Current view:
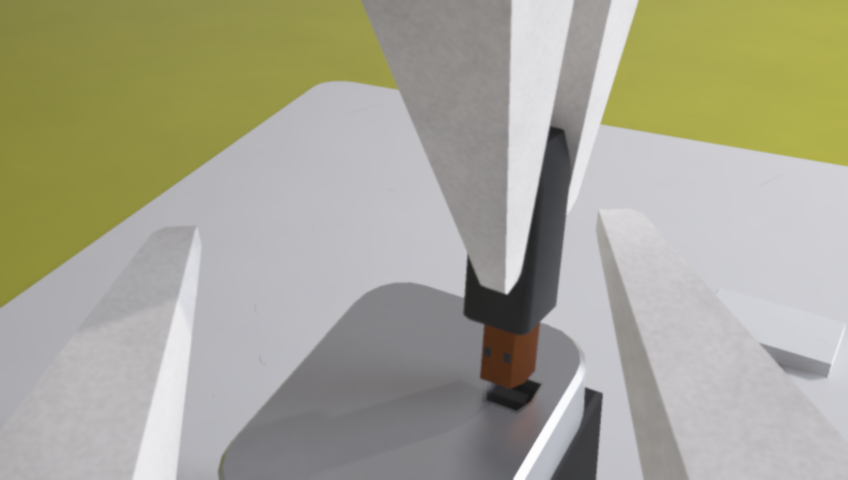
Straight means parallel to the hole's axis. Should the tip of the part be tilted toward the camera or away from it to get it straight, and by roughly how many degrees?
Away from the camera, 14°
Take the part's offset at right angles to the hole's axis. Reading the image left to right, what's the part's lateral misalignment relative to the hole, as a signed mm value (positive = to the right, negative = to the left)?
-1.1 mm
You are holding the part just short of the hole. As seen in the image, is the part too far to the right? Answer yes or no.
No
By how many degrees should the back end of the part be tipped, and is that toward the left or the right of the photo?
5°, toward the left.
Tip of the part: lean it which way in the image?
Right
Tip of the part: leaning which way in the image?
Left
